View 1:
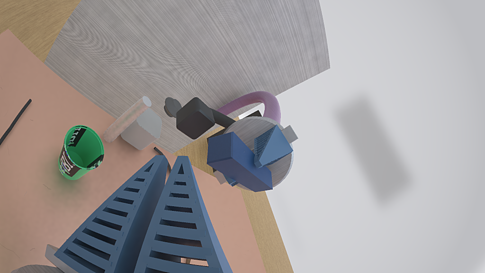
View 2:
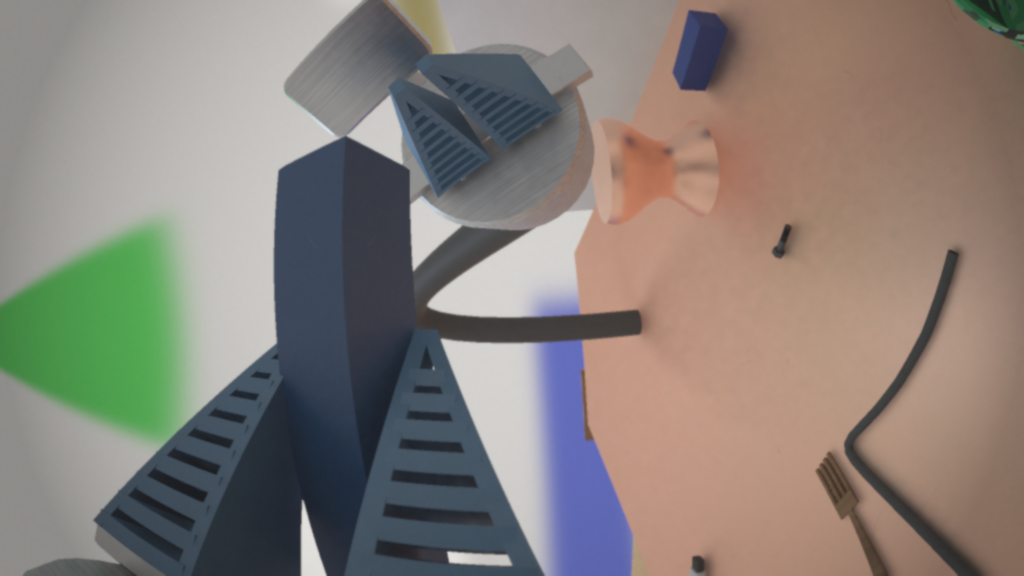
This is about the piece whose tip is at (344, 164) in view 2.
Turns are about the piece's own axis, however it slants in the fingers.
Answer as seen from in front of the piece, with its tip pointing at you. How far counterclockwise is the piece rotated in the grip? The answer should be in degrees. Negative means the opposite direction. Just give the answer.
-18
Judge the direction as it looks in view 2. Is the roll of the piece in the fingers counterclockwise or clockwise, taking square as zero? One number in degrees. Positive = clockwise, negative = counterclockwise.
-18
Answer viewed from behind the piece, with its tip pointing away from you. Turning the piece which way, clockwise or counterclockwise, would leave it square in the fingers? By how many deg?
18° clockwise
